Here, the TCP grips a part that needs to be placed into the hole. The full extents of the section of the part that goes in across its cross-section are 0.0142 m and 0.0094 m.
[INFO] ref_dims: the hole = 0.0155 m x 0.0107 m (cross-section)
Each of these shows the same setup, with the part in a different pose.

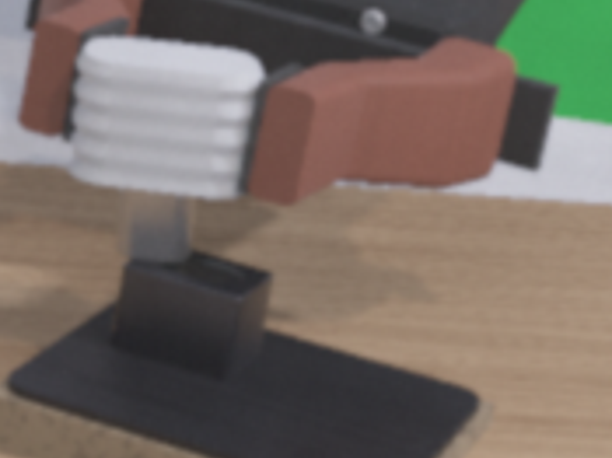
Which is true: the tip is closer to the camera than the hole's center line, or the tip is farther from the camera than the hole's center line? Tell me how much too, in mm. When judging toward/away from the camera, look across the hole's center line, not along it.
farther, 2.2 mm
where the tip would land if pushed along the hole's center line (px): [152, 255]

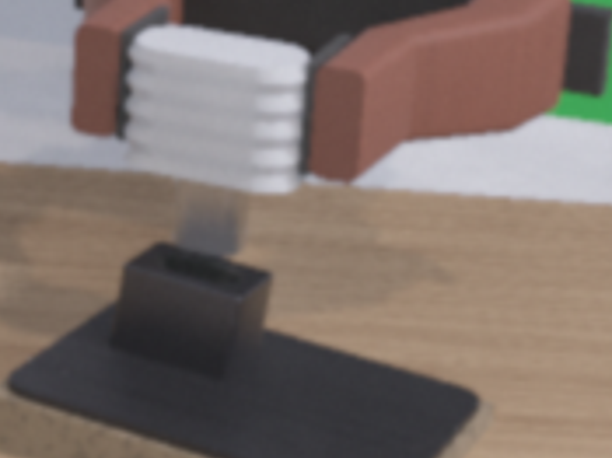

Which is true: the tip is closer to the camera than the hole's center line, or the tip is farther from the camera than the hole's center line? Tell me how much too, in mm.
farther, 1.3 mm
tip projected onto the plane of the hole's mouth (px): [205, 266]

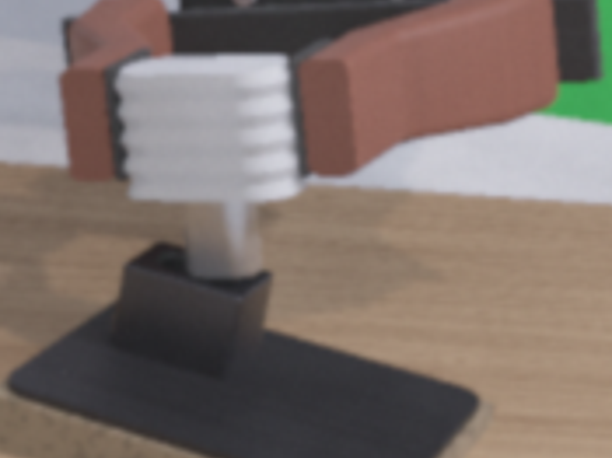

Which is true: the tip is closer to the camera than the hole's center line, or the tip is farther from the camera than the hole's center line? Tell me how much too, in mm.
closer, 5.0 mm
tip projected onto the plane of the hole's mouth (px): [223, 281]

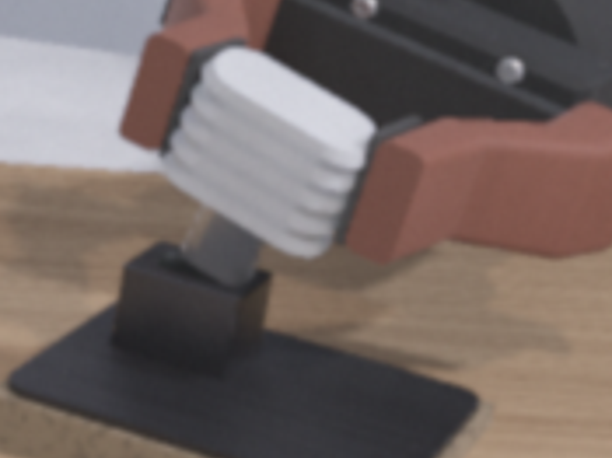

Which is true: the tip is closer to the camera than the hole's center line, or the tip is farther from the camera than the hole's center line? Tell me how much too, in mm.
closer, 2.7 mm
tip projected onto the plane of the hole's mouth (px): [213, 275]

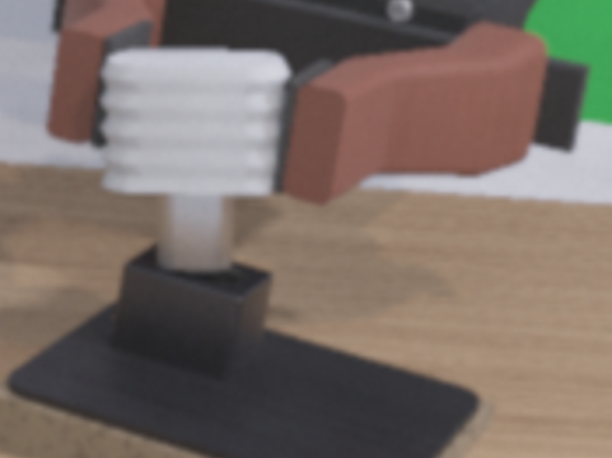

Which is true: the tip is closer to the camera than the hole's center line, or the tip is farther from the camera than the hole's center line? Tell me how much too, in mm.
closer, 2.3 mm
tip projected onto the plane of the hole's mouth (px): [193, 270]

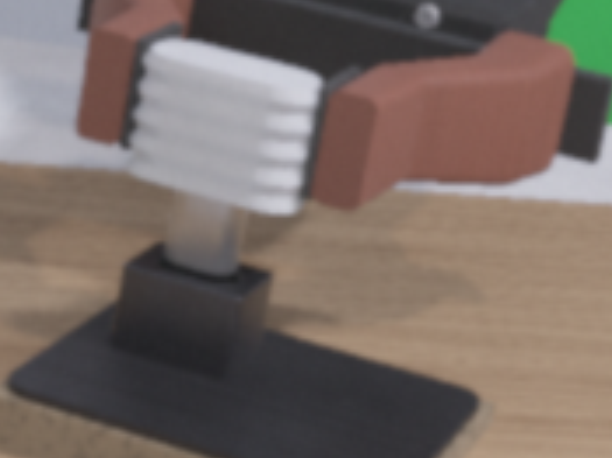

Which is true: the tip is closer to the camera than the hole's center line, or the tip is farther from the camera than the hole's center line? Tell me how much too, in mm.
0.0 mm
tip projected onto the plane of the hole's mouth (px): [199, 267]

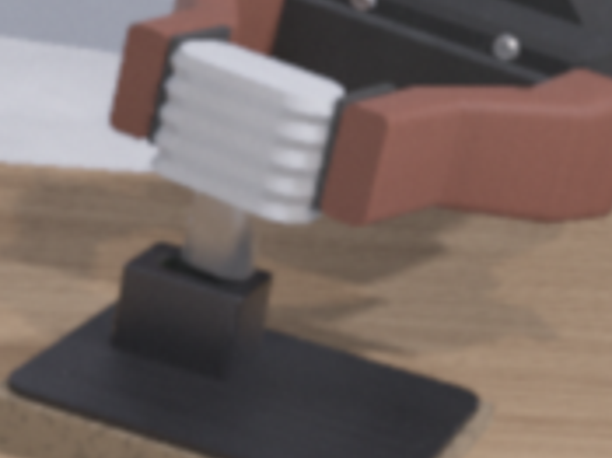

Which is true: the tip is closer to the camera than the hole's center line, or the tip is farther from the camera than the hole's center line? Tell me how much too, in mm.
closer, 0.9 mm
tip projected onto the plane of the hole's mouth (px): [215, 272]

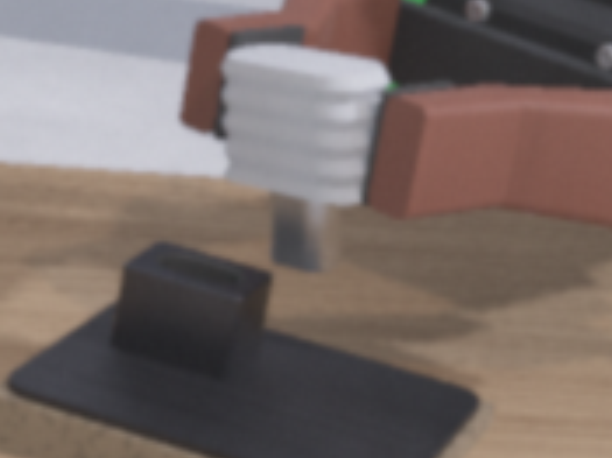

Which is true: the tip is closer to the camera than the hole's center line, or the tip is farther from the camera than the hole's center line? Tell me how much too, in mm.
farther, 3.9 mm
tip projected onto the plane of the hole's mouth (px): [302, 280]
